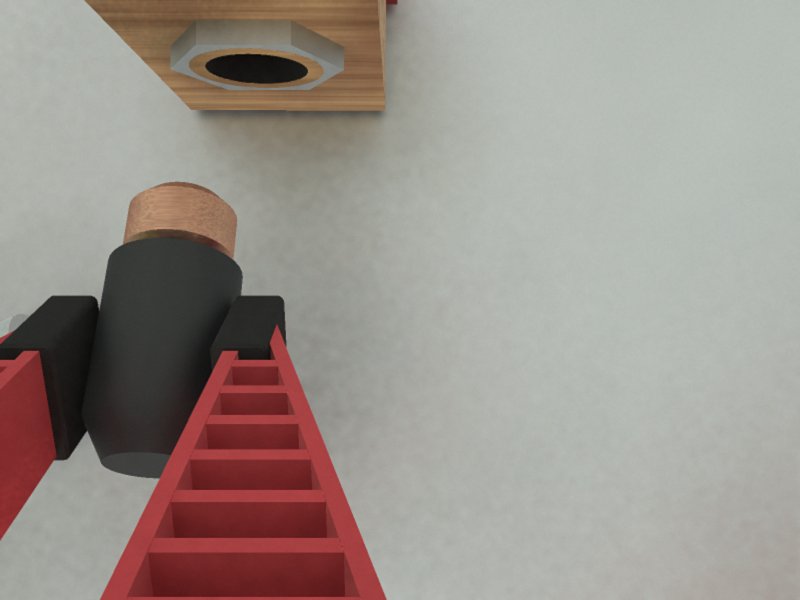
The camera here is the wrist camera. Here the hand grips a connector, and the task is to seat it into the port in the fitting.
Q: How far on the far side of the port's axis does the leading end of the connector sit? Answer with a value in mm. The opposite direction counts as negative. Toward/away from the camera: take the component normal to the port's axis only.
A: -4

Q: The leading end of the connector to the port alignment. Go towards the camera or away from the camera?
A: away

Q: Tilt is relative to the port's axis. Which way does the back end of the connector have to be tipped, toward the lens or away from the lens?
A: Away from the lens

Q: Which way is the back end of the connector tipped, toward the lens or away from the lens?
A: Toward the lens

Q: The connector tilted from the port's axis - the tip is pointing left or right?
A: right

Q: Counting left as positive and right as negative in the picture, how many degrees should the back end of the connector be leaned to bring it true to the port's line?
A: -5°
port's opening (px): [257, 69]
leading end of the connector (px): [185, 202]
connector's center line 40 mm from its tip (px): [157, 416]
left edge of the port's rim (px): [205, 66]
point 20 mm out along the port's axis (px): [256, 175]
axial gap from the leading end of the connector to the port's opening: 26 mm
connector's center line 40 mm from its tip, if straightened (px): [183, 427]
